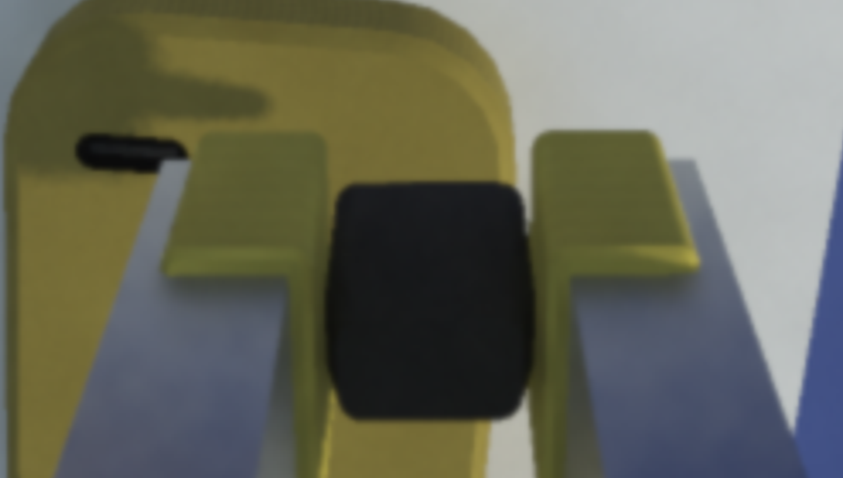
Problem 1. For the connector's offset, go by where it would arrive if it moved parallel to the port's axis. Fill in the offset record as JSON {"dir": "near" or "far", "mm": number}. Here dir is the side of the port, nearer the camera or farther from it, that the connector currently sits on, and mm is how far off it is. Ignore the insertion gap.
{"dir": "near", "mm": 6}

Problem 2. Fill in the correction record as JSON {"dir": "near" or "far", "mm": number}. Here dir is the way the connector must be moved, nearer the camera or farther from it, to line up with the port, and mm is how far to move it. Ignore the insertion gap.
{"dir": "far", "mm": 6}

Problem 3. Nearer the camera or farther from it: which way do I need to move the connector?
Farther from it.

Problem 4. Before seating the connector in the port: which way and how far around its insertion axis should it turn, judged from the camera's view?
clockwise 5°

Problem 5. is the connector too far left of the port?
no

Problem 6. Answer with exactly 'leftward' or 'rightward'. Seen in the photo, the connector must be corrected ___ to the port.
leftward

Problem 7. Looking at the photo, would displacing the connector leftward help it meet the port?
Yes
